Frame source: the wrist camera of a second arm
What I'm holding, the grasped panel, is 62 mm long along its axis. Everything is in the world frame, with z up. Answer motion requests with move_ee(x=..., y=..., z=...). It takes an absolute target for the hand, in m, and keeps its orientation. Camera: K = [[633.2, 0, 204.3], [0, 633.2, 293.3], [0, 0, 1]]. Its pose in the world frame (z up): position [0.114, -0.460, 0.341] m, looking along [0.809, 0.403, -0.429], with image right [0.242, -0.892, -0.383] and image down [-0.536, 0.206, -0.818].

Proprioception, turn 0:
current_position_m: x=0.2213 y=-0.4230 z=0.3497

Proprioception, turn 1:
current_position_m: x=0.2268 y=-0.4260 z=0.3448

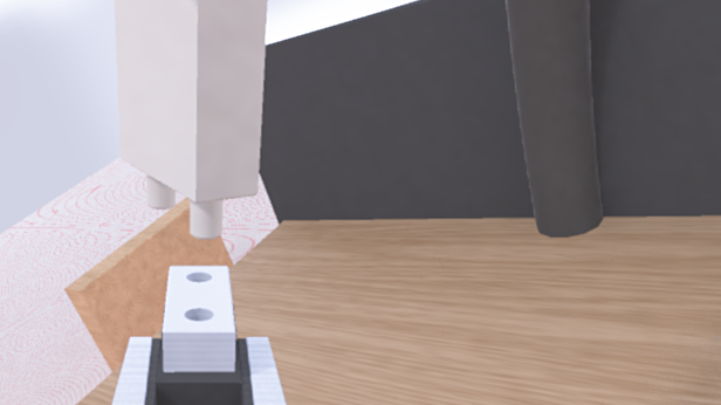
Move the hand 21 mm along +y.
move_ee(x=0.2268, y=-0.4050, z=0.3448)
